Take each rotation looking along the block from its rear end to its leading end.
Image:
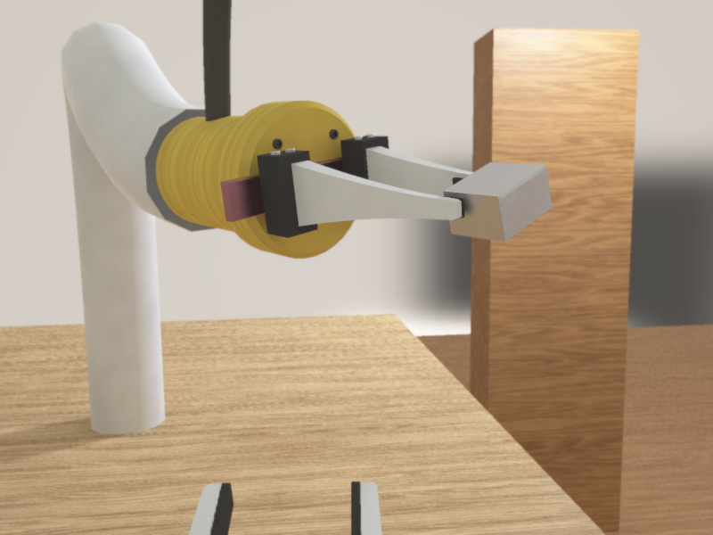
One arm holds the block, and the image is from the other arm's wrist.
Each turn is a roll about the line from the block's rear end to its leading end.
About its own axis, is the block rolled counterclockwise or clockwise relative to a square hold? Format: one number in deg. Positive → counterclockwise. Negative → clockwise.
-12
